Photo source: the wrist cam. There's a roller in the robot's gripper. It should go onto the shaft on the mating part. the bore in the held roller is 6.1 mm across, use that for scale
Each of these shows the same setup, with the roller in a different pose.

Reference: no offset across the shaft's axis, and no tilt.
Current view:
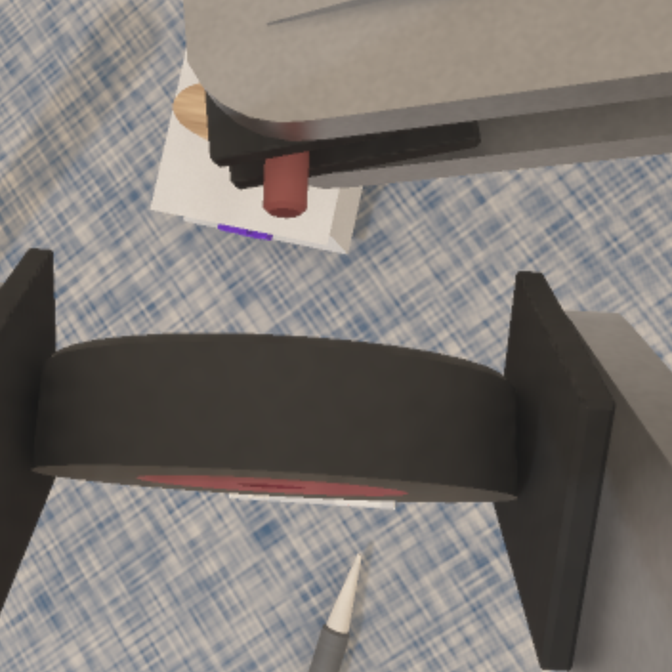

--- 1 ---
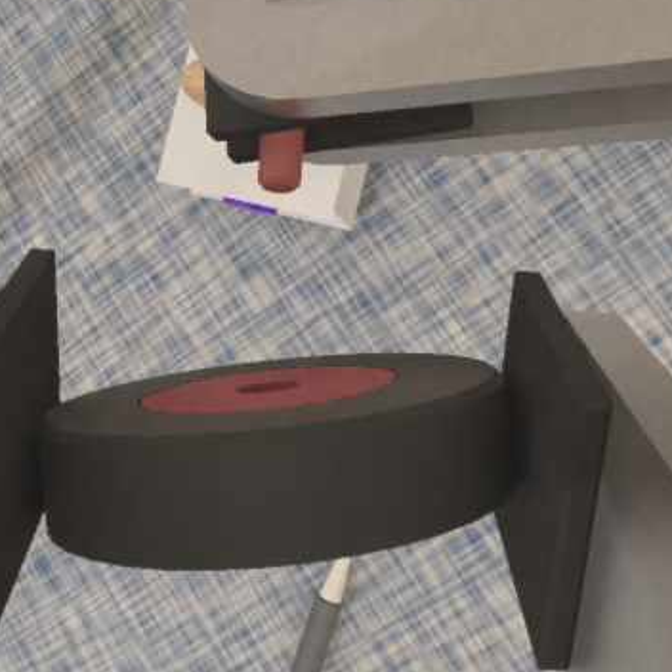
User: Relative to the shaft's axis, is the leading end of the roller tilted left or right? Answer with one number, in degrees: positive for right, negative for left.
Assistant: -11

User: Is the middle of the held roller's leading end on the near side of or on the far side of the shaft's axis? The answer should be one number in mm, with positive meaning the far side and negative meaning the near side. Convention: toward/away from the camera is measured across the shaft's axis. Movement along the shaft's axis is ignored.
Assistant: -1.3

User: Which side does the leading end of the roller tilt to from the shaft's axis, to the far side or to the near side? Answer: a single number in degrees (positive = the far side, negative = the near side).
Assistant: -15

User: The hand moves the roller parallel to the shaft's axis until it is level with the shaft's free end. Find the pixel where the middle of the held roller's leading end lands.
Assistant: (283, 185)

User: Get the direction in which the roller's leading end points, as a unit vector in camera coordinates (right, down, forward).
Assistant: [-0.11, -0.99, 0.00]

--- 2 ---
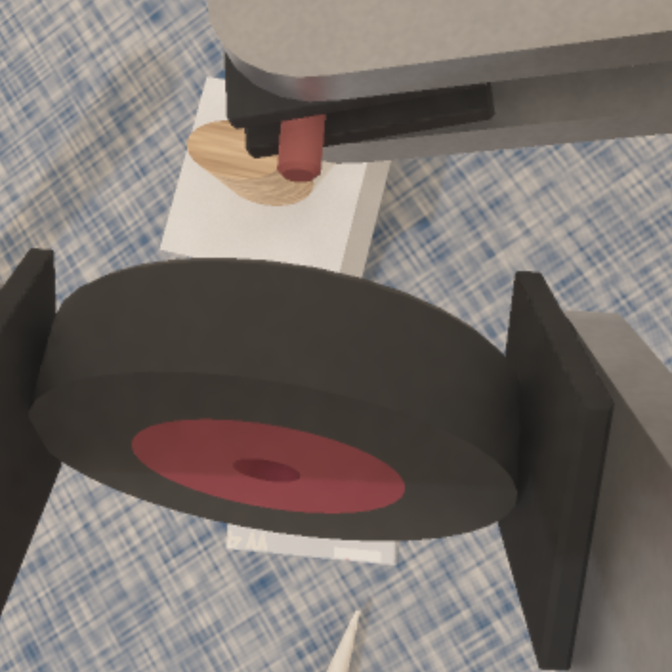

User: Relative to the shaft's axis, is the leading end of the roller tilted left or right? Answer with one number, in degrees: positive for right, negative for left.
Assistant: +4

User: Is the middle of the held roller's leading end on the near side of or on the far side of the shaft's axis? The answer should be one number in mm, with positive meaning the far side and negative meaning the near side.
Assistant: +1.6

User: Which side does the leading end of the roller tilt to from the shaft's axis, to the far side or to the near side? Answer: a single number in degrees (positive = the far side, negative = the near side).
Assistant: +9

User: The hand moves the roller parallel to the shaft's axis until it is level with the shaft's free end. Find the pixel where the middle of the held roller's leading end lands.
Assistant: (298, 182)

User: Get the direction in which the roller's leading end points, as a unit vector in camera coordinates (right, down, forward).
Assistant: [0.17, -0.86, 0.48]

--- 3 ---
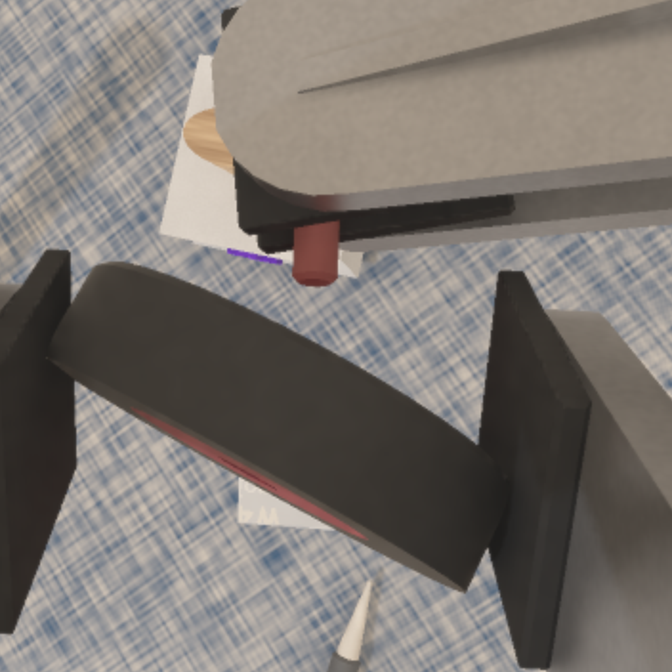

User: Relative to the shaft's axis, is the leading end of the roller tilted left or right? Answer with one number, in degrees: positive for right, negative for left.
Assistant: +25

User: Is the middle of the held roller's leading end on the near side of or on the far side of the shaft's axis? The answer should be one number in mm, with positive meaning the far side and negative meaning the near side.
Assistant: +0.2

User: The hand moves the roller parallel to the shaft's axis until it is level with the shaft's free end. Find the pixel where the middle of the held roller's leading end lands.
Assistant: (302, 282)

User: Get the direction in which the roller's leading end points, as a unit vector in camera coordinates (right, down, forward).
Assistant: [0.48, -0.85, 0.22]

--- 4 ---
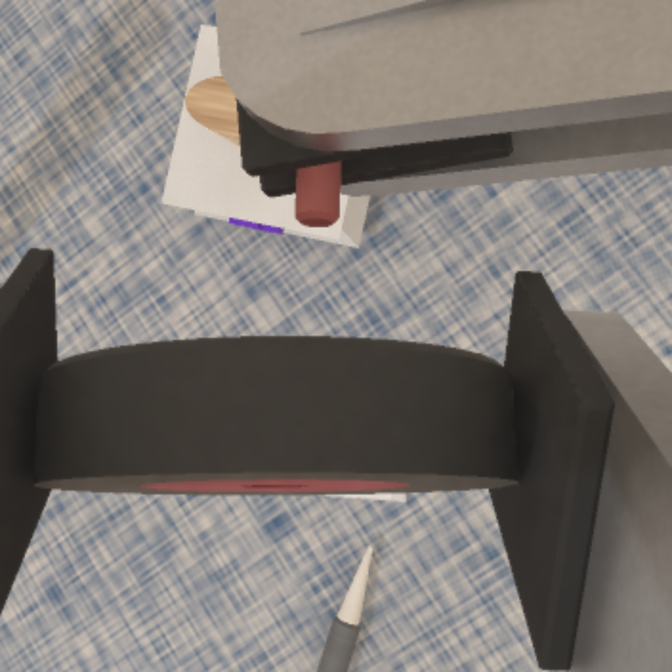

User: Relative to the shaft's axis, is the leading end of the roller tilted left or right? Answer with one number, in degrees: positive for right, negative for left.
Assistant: -3

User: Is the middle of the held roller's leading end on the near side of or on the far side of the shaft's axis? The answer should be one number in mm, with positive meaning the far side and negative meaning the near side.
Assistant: -0.4

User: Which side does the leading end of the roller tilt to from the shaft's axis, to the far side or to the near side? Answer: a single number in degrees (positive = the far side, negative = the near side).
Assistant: +1

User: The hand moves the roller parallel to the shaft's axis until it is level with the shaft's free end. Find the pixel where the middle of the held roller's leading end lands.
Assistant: (280, 220)

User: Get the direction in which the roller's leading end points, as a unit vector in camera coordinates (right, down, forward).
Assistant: [0.00, -0.96, 0.27]

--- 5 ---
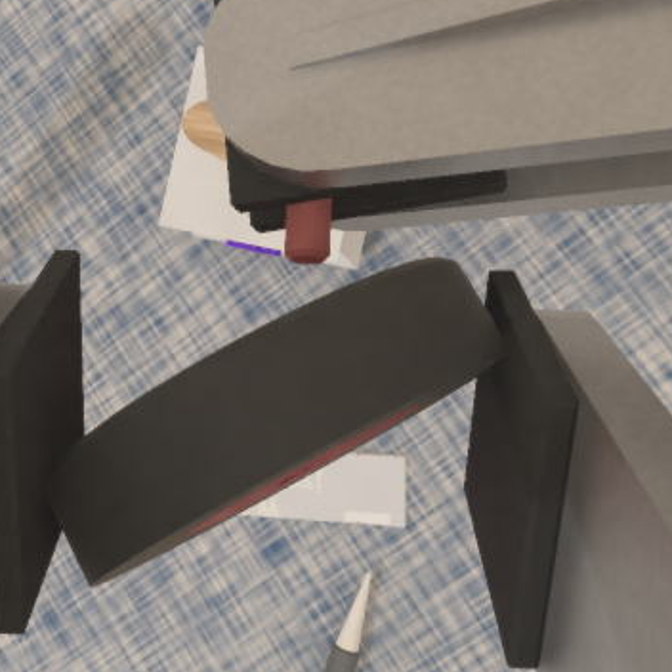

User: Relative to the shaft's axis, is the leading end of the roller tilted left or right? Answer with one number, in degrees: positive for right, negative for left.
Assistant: -32

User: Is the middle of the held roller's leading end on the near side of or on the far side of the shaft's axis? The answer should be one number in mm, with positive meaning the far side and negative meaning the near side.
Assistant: +1.0

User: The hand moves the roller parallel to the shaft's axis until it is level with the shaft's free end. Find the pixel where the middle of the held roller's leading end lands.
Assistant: (258, 260)

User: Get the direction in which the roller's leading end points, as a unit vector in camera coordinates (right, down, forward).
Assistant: [-0.47, -0.84, 0.25]

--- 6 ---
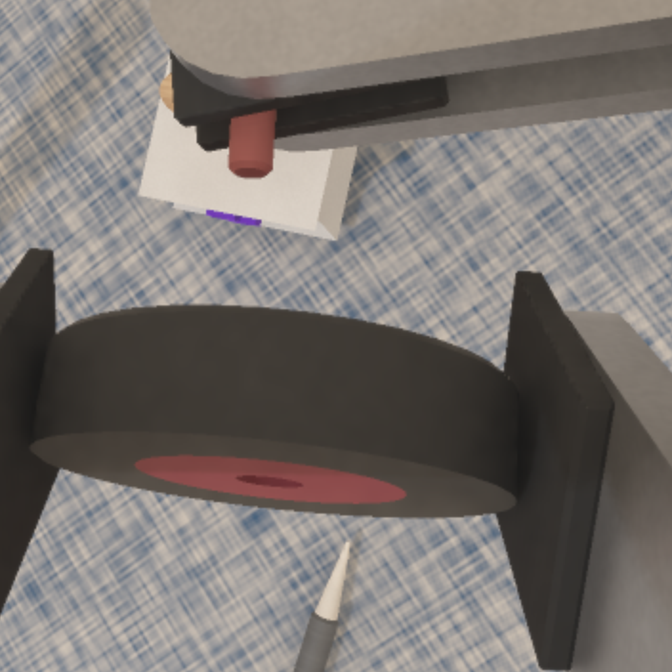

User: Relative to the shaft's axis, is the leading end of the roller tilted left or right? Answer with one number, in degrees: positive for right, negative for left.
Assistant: +3

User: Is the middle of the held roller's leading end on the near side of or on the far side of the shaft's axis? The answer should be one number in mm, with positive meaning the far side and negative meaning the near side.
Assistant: +2.3

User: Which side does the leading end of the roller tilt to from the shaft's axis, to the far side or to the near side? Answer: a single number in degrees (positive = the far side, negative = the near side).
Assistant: +5

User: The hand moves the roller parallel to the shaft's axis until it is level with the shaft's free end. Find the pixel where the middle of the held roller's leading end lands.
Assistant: (288, 183)

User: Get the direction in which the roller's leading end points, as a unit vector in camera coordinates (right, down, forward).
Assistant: [0.11, -0.93, 0.35]

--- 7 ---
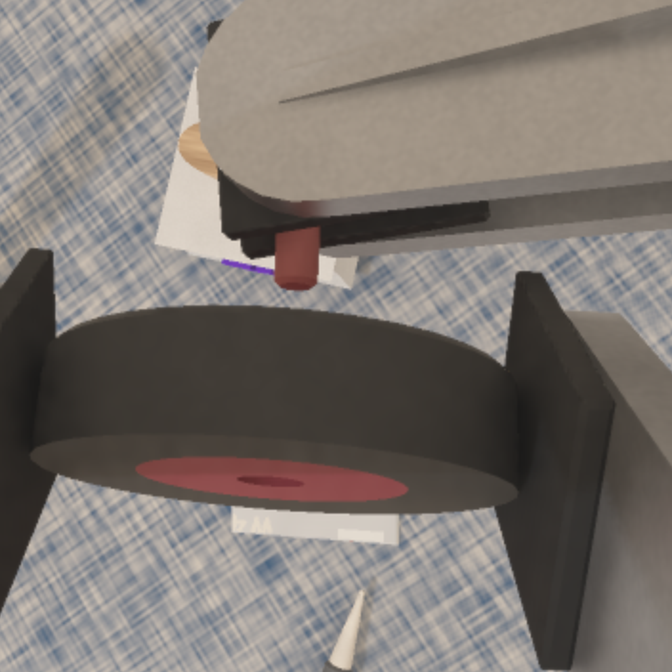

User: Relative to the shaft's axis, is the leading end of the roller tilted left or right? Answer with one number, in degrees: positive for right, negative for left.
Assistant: +1

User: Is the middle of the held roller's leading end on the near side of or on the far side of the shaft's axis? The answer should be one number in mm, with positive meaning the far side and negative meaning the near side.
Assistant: -2.7

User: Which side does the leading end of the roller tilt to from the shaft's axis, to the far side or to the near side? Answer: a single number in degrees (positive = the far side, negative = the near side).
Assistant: +4

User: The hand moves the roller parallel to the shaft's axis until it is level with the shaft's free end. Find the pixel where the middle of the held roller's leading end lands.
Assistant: (282, 279)

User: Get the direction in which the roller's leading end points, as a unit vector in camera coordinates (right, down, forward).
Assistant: [0.08, -0.93, 0.35]
